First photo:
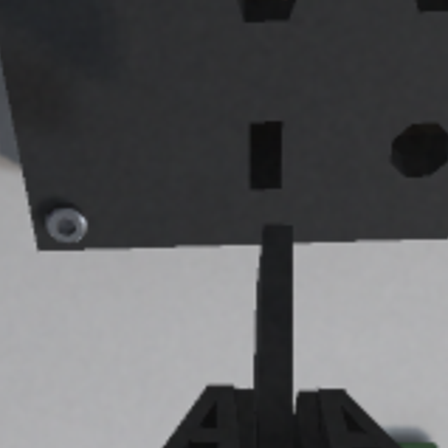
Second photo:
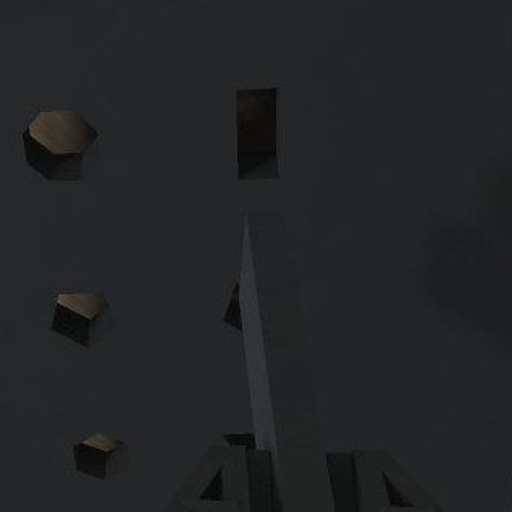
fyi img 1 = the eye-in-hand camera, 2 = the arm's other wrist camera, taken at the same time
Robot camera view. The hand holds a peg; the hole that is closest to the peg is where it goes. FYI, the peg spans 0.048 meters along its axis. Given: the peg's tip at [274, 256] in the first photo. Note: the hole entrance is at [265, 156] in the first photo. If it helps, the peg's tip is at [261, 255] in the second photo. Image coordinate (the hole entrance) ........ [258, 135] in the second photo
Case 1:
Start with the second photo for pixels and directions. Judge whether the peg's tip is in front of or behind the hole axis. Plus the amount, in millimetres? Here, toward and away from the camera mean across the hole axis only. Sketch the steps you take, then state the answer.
The second photo: tip at [261, 255], hole at [258, 135]
The first photo: tip at [274, 256], hole at [265, 156]
Let g be the gap along the axis, d the offset away from the second photo's camera, and s the offset to the right in the second photo
s ≈ -0.7 mm
In the second photo it looks 11.1 mm out along the axis: 0.48 g + 0.88 d = 11.1
In the first photo it looks 12.2 mm out along the axis: 0.51 g - 0.86 d + 0.02 s = 12.2
Solving: g = 23.6 mm, d = -0.2 mm
=> 0.2 mm in front
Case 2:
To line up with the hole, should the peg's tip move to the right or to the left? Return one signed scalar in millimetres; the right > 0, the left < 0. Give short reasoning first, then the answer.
Tip at [261, 255], hole at [258, 135]
Gap along the axis ≈ 23.7 mm
Pushed straight in, it lands at [251, 134]
Its miss has a component of 6.3 px to the left
Scale that way ≈ 9.09 px/mm
Offset = 6.3 / 9.09 = 0.7 mm
=> 0.7
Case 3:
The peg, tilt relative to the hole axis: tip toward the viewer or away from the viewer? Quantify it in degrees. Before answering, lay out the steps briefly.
Tip at [261, 255]
30 mm back along its center line: [288, 450]
If it were straight, that would be at [276, 457]
The difference has a component of 5.5 px toward the viewer
At about 9.06 px/mm, that's 5.5 / 9.06 = 0.6 mm
Its rear end leans asin(0.6 / 30) = 1° that way, so its tip points away from the viewer
=> 1° away
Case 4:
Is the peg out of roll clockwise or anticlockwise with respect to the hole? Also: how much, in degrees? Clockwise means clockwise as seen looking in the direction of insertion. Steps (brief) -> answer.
Across its tip, its midline runs from [242, 254] to [279, 255]
Matched to the hole, that would run from [242, 256] to [279, 253]
So it's rolled about 5° clockwise
=> 5° clockwise
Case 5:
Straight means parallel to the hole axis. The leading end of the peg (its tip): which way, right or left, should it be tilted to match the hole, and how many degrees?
Right, 2°
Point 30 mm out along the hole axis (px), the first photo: [269, 286]
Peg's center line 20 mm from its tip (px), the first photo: [272, 362]
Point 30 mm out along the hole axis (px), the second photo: [271, 293]
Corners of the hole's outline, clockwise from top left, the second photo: [236, 90], [279, 87], [278, 177], [238, 180]
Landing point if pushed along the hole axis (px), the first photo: [270, 157]
